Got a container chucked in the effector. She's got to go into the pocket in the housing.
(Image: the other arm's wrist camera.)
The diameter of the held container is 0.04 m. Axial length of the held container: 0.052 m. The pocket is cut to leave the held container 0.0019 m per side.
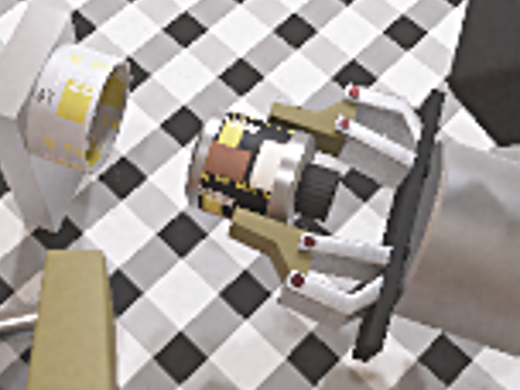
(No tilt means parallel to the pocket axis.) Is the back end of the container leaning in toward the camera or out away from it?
toward
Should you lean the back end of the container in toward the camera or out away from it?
away
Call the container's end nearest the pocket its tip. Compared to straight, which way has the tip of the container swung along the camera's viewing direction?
Away from the camera
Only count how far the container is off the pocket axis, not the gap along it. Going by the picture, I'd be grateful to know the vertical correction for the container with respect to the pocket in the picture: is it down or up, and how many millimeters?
Up, 3.0 mm
